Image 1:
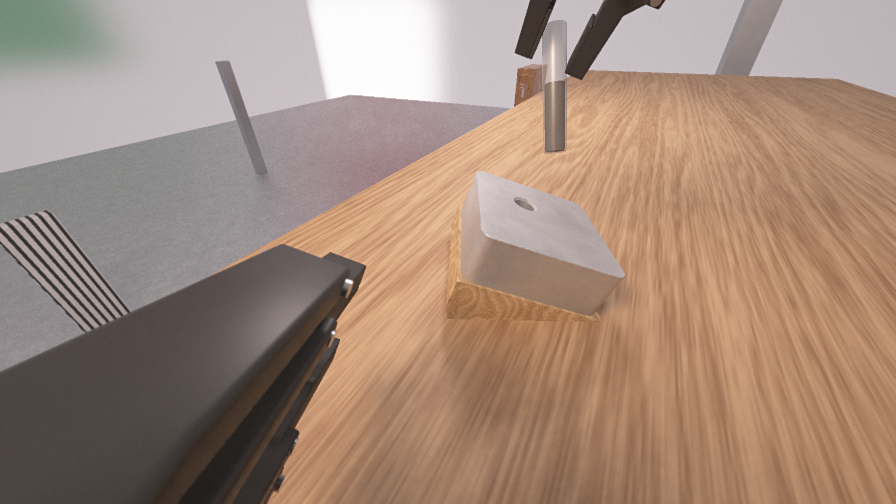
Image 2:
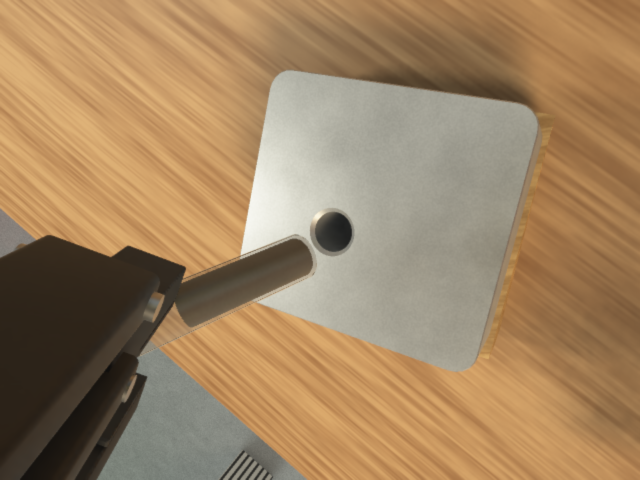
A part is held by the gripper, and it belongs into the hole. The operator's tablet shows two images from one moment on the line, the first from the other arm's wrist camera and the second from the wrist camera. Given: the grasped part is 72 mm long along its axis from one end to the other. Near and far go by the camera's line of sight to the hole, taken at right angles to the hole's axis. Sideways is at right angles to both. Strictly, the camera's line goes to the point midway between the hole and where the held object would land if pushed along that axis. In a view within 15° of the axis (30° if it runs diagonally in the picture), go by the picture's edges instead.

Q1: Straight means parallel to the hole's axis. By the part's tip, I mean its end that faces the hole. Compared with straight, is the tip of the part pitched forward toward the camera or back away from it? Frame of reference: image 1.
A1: The tip is pitched forward toward the camera.
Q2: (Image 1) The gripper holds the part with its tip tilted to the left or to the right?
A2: The tip is tilted to the right.
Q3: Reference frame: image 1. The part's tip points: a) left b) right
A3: b
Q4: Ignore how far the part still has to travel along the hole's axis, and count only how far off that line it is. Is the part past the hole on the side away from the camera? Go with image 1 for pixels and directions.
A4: No
